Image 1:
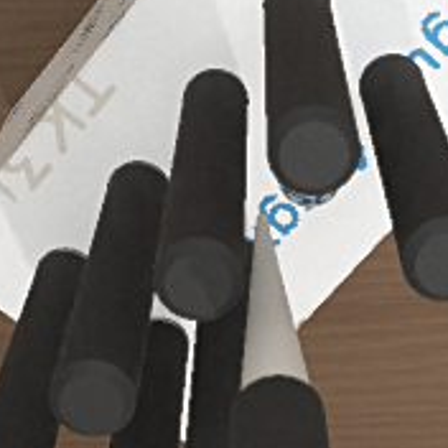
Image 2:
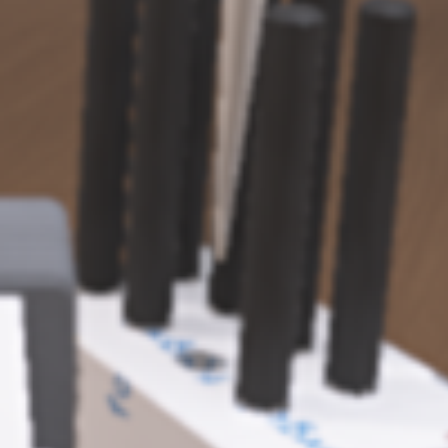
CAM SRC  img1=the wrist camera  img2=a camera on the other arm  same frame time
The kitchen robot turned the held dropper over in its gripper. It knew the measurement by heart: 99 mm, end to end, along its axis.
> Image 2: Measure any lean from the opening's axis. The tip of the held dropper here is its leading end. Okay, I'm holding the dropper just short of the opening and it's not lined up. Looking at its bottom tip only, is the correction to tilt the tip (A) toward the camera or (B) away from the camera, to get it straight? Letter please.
A

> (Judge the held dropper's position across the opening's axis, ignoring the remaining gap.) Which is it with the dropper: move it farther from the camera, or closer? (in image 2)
Move it closer to the camera, 5.6 mm.

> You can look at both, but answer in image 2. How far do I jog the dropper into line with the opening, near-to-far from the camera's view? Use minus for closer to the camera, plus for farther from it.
-5.6 mm

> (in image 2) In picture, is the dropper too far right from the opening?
Yes

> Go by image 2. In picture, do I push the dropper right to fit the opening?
No

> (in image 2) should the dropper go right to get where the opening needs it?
no
